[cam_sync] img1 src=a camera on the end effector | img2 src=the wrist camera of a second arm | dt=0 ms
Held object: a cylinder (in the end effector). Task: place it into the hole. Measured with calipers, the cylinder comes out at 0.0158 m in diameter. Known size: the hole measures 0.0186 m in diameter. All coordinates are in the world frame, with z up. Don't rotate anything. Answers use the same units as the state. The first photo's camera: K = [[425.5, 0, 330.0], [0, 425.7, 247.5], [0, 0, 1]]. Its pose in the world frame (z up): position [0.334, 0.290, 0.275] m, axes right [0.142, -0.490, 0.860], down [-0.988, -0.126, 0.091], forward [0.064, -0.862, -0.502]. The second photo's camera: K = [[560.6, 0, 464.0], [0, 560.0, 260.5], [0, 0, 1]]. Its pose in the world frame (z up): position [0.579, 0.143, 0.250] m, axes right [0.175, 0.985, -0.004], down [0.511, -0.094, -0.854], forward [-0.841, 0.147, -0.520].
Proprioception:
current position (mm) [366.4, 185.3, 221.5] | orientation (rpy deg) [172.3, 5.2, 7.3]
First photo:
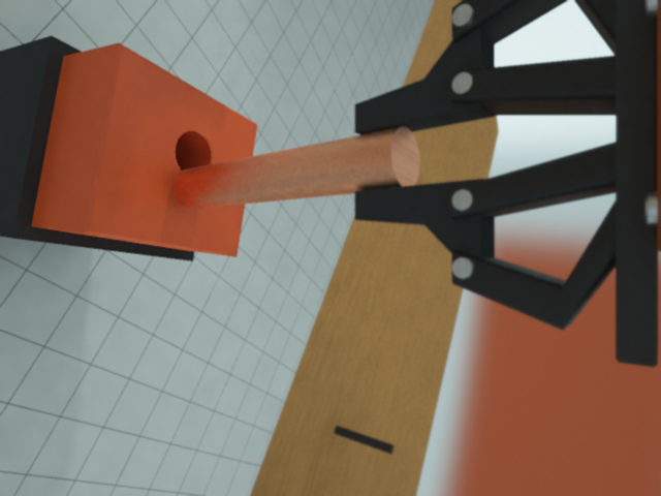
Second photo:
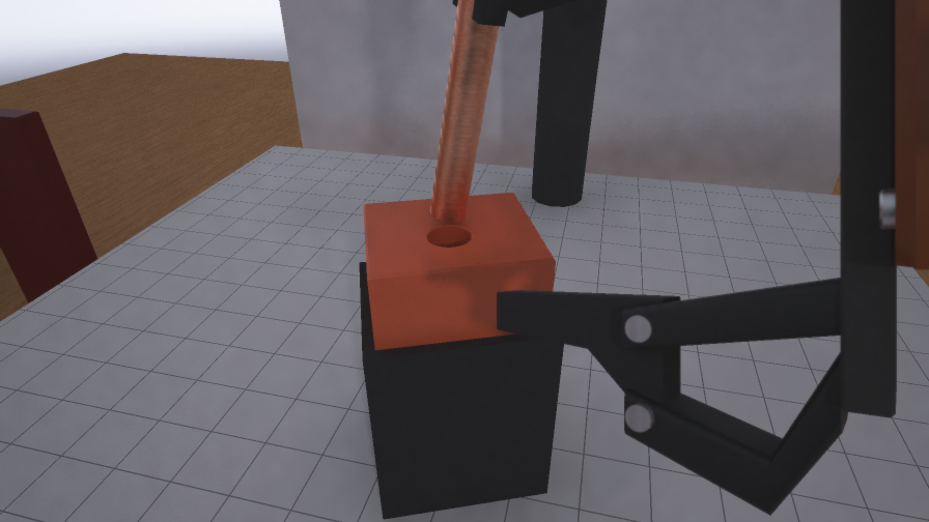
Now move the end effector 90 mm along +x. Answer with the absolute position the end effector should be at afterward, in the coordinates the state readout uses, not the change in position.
[456.4, 185.3, 221.5]

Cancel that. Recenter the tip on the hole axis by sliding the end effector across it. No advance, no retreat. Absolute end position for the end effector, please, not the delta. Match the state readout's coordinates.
[381.1, 183.6, 221.5]
